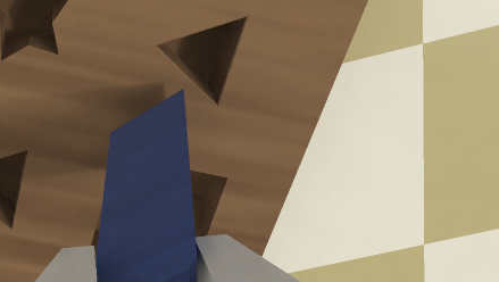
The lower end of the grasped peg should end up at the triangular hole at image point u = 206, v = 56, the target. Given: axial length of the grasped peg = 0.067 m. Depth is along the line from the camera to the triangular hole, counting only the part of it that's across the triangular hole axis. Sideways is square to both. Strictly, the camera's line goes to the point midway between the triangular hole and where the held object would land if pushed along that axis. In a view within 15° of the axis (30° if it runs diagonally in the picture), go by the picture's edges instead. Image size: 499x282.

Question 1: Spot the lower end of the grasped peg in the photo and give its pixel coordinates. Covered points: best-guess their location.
[159, 128]
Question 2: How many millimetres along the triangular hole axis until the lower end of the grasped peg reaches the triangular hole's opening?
2.9 mm
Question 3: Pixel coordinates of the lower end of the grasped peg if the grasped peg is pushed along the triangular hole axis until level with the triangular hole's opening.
[157, 123]
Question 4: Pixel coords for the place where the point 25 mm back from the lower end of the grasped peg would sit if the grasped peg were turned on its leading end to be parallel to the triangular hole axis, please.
[172, 173]
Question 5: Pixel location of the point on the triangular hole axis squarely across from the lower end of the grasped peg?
[208, 60]
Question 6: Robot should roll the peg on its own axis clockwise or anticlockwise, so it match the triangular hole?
clockwise
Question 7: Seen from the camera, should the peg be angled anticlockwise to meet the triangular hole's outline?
No
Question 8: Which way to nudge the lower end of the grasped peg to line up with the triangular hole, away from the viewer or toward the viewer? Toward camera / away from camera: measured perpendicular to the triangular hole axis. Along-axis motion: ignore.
Toward
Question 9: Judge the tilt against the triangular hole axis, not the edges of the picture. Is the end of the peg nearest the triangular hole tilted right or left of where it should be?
right
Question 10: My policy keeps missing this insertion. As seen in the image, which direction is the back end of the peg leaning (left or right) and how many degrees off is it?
Left, 6 degrees
